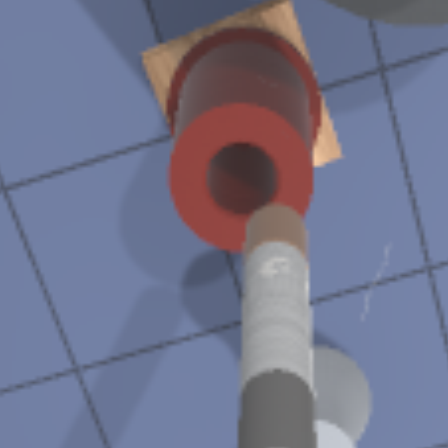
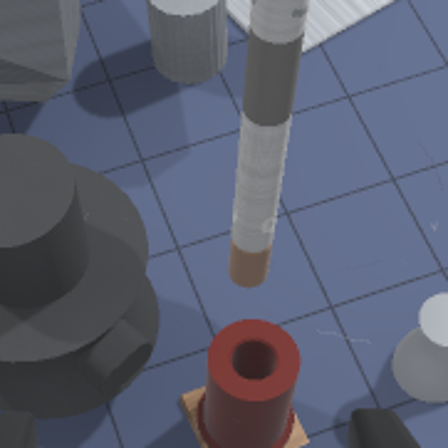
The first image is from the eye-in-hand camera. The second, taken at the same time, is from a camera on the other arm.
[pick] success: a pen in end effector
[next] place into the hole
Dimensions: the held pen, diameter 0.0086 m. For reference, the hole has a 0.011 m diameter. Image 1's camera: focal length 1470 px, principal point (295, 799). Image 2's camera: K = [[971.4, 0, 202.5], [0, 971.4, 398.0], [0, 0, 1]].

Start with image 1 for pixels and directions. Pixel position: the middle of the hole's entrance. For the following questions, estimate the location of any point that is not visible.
(241, 180)
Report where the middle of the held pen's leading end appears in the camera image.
(275, 232)
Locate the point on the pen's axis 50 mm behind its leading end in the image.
(277, 400)
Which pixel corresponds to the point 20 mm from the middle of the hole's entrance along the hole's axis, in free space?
(238, 229)
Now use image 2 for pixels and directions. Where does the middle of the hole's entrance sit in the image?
(254, 359)
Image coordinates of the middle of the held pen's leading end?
(247, 273)
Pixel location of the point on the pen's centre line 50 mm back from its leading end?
(267, 111)
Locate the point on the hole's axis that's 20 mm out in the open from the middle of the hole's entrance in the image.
(260, 316)
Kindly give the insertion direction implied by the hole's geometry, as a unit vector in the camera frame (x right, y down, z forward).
[-0.03, 0.44, 0.90]
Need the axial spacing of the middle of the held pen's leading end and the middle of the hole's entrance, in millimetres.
29.4 mm
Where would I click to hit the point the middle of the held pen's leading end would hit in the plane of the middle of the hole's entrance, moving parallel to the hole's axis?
(239, 340)
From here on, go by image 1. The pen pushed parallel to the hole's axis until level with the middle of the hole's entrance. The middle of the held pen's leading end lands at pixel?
(275, 159)
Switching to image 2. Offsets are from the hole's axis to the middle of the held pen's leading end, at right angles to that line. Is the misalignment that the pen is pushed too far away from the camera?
Yes
